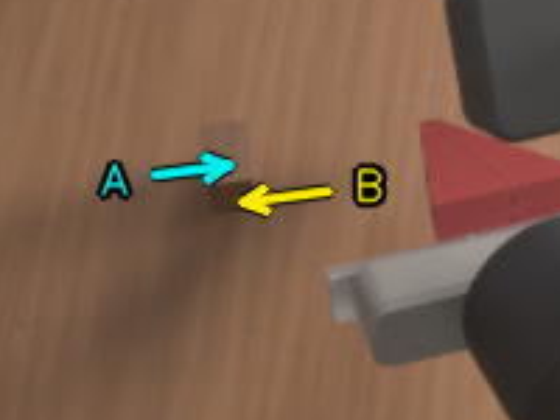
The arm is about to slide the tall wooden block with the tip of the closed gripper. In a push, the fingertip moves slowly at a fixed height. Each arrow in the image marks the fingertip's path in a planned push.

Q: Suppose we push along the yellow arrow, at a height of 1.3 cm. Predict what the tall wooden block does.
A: It slides, and turns clockwise by about 30° (seen from above).
